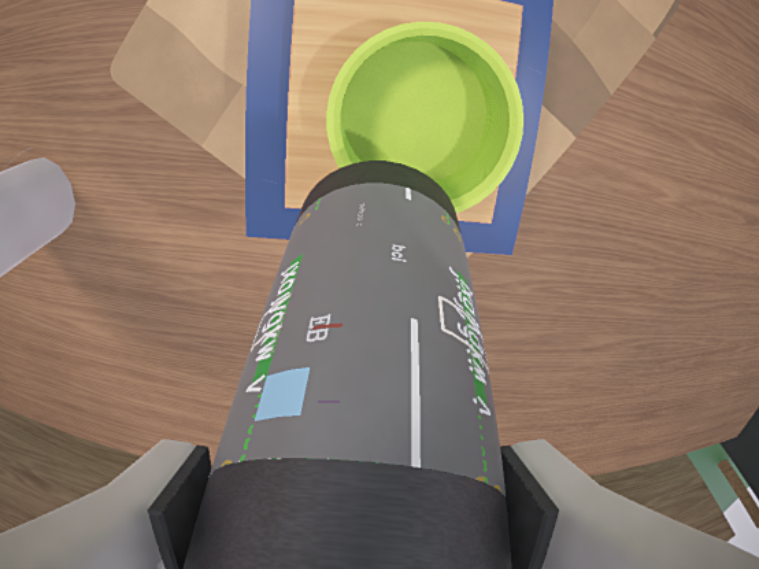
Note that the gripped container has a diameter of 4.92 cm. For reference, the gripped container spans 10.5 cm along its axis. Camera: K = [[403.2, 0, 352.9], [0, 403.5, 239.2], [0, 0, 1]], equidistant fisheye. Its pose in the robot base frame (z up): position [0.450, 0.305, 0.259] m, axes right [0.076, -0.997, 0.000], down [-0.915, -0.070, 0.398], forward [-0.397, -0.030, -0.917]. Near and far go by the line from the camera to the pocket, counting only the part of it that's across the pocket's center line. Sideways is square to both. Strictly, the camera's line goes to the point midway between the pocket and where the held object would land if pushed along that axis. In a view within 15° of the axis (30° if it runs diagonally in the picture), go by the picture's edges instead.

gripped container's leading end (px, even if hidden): [378, 230]
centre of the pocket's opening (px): [429, 122]
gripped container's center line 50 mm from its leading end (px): [368, 361]
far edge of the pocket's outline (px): [461, 198]
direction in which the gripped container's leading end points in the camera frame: [0.09, -0.57, 0.81]
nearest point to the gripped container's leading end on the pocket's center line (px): [433, 125]
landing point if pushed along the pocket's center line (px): [377, 223]
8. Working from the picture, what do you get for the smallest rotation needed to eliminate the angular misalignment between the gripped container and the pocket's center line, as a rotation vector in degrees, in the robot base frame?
[4, 12, 0]
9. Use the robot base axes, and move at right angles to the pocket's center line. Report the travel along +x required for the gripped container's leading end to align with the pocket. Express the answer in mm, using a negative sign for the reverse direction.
+33.9
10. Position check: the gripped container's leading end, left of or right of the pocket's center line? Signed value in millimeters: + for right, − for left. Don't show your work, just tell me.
-28.3
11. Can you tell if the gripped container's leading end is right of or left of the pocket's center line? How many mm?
left, 28.3 mm
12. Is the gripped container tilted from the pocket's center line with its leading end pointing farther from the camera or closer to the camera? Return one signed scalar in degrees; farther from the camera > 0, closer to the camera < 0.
-8
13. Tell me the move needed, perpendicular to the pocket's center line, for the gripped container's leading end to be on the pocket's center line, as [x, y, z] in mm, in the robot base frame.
[33.9, -12.7, 0.0]
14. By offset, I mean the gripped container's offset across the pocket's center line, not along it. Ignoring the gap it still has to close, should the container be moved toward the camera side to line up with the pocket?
Yes
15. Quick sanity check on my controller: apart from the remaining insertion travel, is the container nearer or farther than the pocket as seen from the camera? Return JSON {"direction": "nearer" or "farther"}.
{"direction": "farther"}
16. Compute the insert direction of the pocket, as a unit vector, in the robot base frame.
[0.00, 0.00, -1.00]
